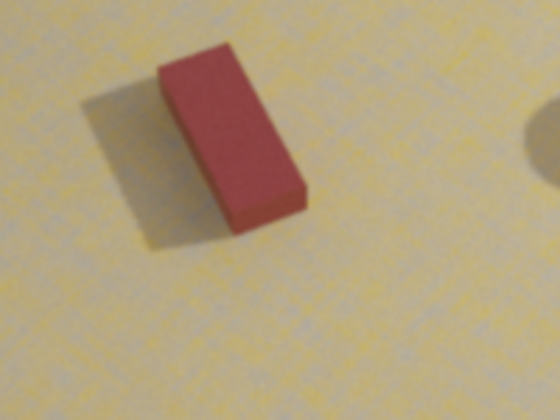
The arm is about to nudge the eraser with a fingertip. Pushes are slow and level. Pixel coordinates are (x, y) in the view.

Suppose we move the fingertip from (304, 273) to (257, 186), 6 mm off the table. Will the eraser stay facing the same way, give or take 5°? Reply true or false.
true
